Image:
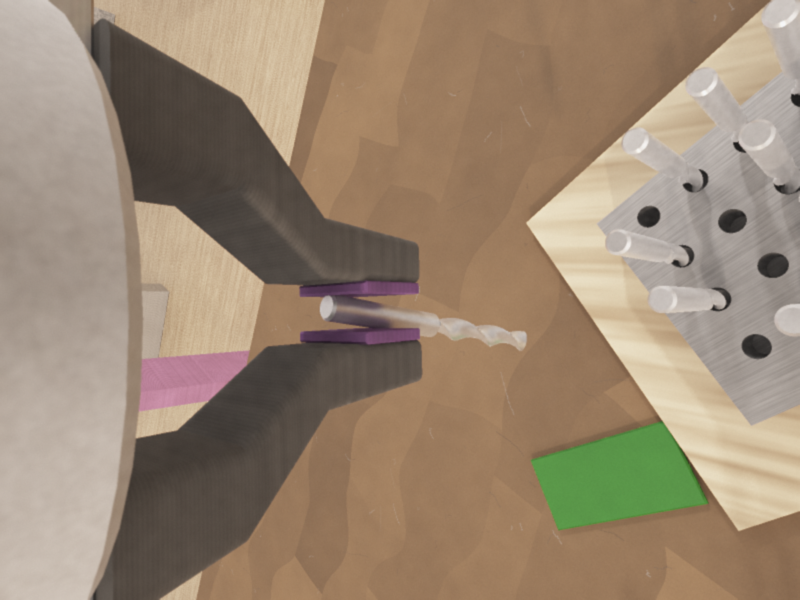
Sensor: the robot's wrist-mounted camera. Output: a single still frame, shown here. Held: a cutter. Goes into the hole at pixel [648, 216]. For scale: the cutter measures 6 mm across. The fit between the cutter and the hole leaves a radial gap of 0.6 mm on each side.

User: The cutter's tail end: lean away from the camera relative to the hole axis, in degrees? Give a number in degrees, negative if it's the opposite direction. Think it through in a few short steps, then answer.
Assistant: If it were straight, the cutter would be seen about 30° from end-on
It's seen about 35° from end-on
Its tail end leans 35 - 30 = 5° away from the camera, so its leading end points towards the camera
Final answer: +5

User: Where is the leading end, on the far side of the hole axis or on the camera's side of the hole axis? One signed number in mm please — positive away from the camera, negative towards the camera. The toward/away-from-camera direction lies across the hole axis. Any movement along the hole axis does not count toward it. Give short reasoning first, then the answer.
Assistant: Leading end at [522, 341], hole at [648, 216]
Gap along the axis ≈ 36.7 mm
Pushed straight in, it lands at [575, 335]
Its miss has a component of 60.9 px away from the camera
Scale that way ≈ 2.96 px/mm
Offset = 60.9 / 2.96 = 20.6 mm
Final answer: +20.6

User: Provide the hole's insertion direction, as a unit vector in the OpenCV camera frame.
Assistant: [0.69, 0.01, 0.72]

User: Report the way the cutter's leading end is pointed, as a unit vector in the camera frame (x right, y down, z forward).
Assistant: [0.74, 0.17, 0.65]

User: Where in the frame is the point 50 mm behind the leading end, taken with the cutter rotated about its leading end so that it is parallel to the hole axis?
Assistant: [411, 354]
